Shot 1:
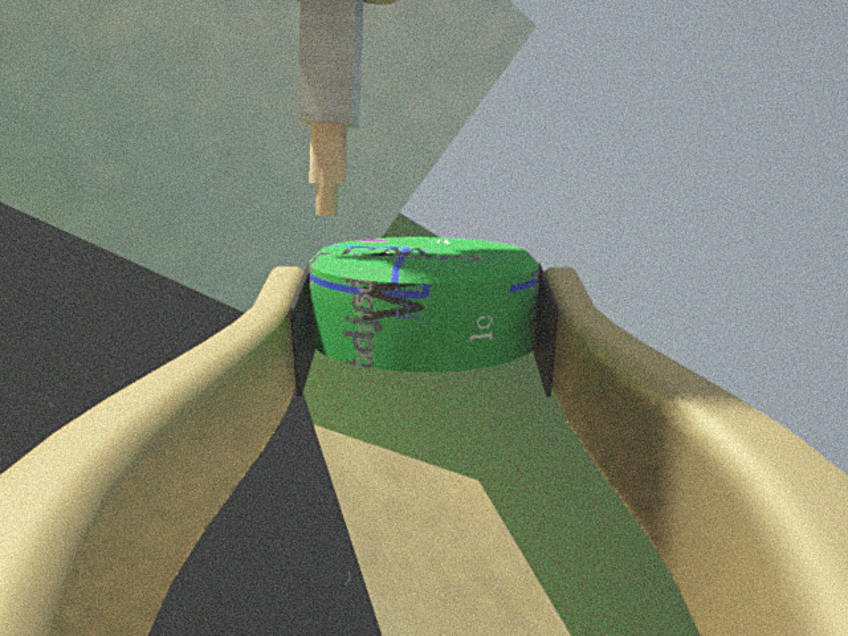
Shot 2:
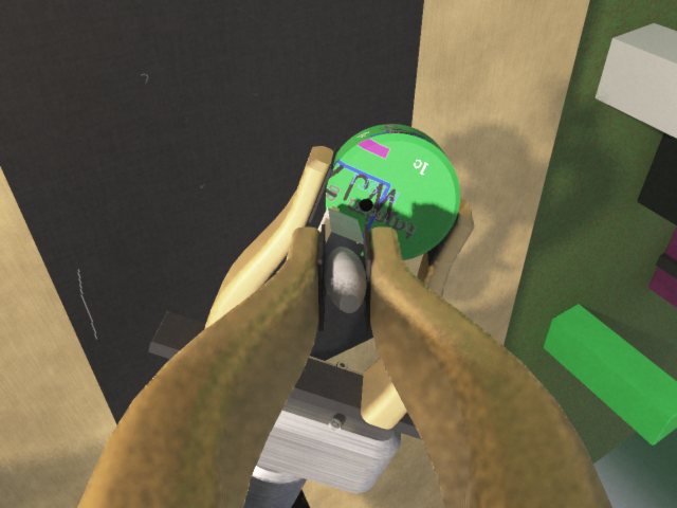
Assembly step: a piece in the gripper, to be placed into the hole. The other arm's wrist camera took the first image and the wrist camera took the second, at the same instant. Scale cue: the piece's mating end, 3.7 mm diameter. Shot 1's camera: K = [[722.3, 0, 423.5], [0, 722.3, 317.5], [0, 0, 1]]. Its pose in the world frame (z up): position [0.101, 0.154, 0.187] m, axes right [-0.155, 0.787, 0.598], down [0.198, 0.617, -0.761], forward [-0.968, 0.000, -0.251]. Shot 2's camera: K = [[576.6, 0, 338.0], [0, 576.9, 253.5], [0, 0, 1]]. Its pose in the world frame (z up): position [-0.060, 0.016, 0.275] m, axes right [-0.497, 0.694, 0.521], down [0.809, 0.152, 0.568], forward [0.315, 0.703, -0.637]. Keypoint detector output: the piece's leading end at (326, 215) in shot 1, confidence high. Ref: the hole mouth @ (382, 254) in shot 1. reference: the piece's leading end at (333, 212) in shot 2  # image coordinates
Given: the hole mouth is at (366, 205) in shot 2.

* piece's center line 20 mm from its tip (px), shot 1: (330, 91)
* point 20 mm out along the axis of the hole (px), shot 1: (382, 135)
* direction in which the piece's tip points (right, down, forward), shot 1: [-0.05, 0.99, 0.16]
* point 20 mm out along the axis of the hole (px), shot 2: (368, 228)
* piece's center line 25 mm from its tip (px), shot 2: (338, 239)
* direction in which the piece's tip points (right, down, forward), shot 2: [-0.06, -0.34, 0.94]
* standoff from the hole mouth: 6.9 mm
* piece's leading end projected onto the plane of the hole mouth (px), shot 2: (333, 204)
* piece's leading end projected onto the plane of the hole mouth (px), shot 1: (327, 256)

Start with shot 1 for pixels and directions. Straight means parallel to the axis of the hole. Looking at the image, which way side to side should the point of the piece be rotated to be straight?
Right

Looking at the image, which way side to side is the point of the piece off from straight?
Left

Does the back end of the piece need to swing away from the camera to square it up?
No

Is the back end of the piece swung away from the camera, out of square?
Yes

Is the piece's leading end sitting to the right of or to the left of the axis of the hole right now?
left

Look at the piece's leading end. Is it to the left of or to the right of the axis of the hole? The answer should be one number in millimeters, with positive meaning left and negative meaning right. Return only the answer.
+9.4

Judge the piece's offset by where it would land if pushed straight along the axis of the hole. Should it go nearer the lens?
No
